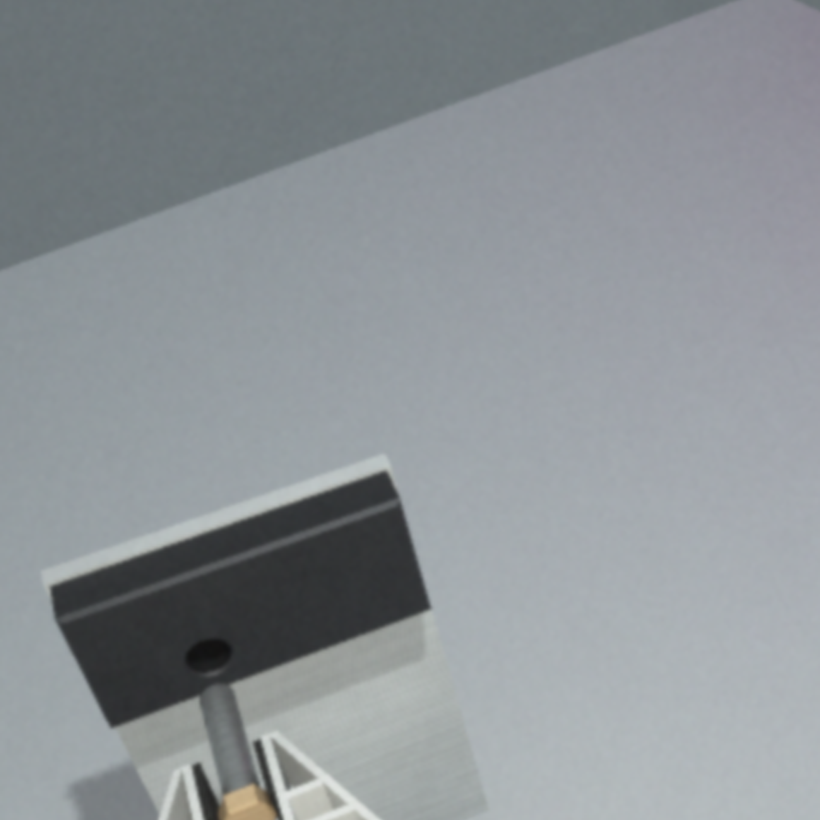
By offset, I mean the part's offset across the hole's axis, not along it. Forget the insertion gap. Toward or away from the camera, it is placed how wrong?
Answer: Too much toward the camera
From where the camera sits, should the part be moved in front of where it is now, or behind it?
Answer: behind
